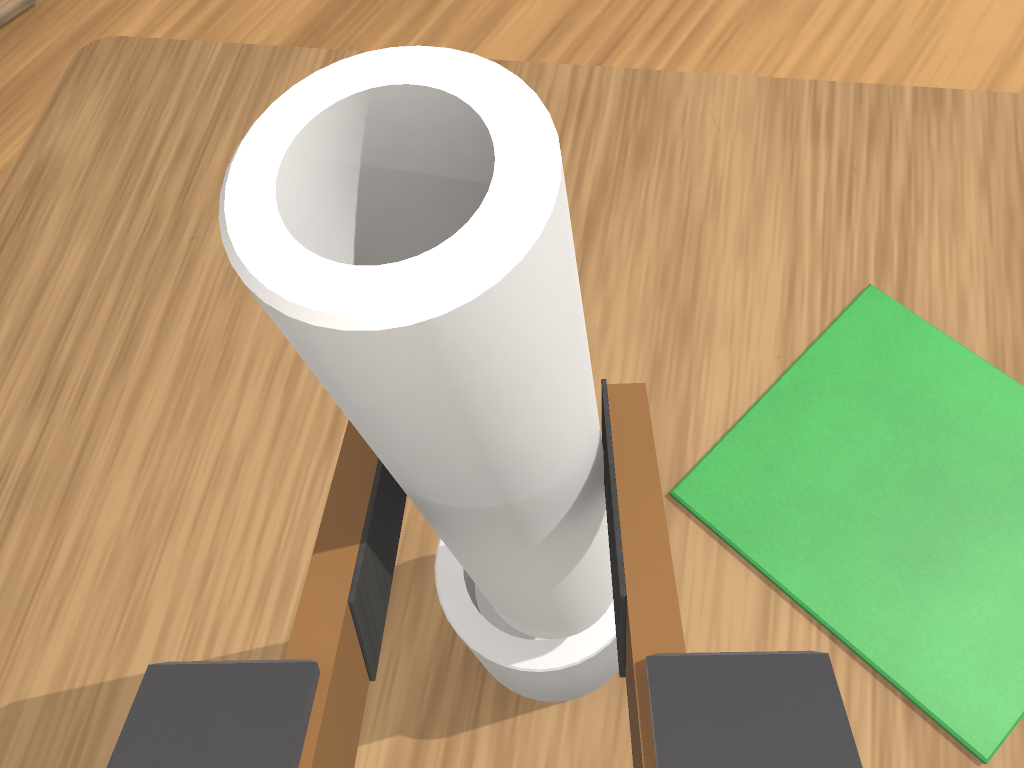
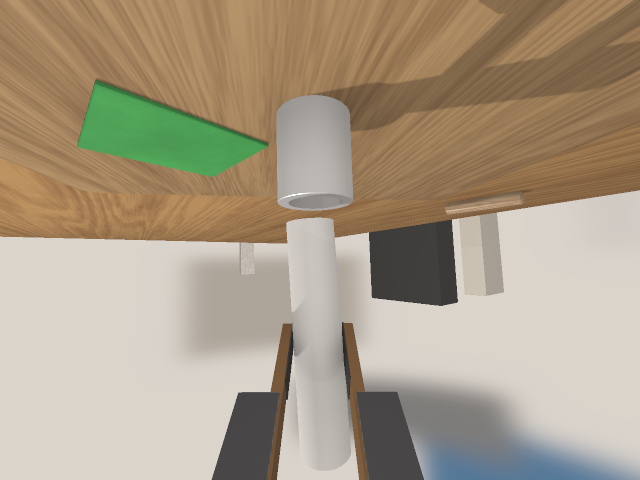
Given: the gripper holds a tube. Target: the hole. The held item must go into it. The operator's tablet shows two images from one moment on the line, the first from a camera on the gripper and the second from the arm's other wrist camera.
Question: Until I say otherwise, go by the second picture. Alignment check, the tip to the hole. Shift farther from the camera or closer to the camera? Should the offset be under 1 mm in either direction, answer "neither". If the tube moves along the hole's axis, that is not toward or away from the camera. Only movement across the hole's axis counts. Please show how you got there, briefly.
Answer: The second picture: tip at (309, 222), hole at (315, 203)
The first picture: tip at (551, 569), hole at (537, 562)
Let g be the gap along the axis, d the offset away from the second picture's camera, and s the offset to the right in the second picture
s ≈ -3.2 mm
In the second picture it looks 9.4 mm out along the axis: 0.97 g + 0.23 d = 9.4
In the first picture it looks -1.8 mm out along the axis: 0.26 g + 0.93 d + 0.26 s = -1.8
Solving: g = 10.6 mm, d = -4.0 mm
Answer: farther

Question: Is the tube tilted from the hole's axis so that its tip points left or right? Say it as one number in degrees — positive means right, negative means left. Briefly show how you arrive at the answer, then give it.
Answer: Tip at (309, 222)
50 mm back along its center line: (316, 323)
If it were straight, that would be at (312, 324)
The difference has a component of 4.4 px right
At about 2.06 px/mm, that's 4.4 / 2.06 = 2.1 mm
Its tail end leans asin(2.1 / 50) = 2° that way, so its tip points left
Answer: -2

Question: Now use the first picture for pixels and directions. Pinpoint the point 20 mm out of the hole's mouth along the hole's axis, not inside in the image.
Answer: (528, 532)

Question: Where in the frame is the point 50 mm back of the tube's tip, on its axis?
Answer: (510, 471)

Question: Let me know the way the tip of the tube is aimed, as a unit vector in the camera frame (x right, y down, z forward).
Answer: [0.15, 0.43, 0.89]

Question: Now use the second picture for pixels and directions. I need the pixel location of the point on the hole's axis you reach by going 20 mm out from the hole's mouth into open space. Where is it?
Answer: (316, 241)

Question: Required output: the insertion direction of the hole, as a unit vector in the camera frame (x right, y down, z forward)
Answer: [-0.03, -1.00, 0.09]

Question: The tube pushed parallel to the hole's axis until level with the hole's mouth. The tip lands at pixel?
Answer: (309, 201)

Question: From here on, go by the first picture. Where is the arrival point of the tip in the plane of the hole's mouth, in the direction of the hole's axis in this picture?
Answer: (554, 583)

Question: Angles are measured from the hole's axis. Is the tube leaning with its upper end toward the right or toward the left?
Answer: Its upper end is leaning toward the left.

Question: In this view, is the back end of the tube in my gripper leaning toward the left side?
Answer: Yes
